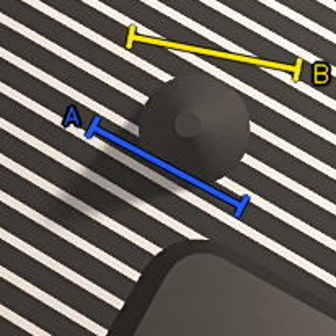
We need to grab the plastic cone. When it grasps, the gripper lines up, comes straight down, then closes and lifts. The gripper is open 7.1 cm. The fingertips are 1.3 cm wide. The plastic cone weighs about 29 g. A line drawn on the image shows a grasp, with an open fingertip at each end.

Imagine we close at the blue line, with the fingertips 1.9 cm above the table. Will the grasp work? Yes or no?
No
